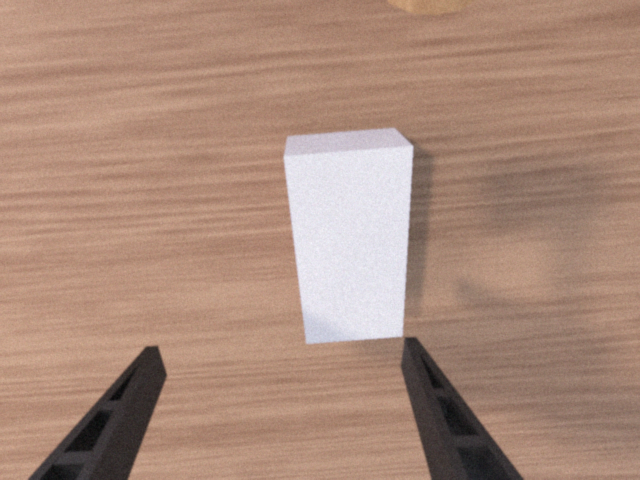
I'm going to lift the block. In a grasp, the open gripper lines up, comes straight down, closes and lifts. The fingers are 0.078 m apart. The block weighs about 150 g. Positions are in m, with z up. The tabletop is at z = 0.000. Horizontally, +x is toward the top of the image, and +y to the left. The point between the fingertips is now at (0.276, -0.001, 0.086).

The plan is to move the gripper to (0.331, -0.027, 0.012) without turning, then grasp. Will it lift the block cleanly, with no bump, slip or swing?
Yes
